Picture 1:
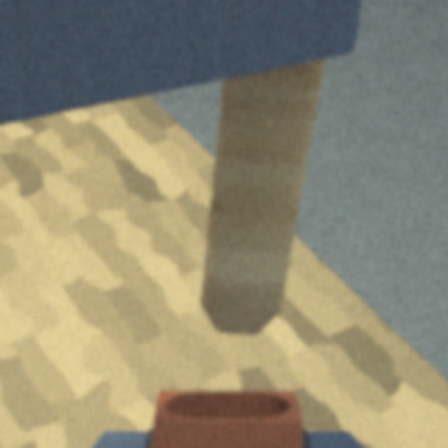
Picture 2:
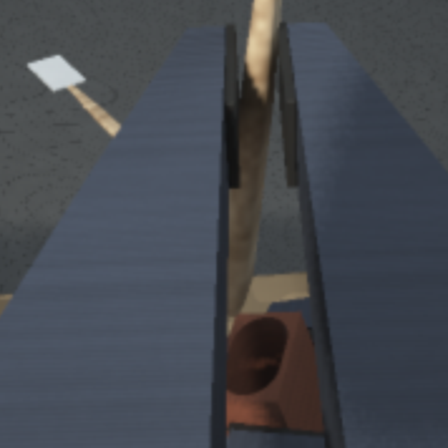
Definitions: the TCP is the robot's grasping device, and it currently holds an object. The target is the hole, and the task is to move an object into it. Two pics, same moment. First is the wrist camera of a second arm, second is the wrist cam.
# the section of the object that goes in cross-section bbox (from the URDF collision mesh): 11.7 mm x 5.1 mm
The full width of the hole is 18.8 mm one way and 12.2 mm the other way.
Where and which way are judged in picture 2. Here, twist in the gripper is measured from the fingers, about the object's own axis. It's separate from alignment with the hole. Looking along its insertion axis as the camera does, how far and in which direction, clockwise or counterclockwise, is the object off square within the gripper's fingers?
It's 13.7° clockwise off square in the fingers.
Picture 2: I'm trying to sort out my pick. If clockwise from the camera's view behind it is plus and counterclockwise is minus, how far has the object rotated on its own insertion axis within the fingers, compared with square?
13.7°
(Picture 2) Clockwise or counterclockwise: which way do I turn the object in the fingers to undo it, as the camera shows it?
counterclockwise
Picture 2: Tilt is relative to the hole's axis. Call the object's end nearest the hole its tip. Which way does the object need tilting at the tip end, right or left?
Right
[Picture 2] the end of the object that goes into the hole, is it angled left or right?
left
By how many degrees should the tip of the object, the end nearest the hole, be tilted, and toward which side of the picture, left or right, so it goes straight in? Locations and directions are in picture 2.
22.4° to the right
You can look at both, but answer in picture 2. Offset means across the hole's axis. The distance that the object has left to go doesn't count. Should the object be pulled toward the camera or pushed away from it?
pulled
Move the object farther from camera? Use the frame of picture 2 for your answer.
No
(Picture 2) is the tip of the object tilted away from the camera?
yes
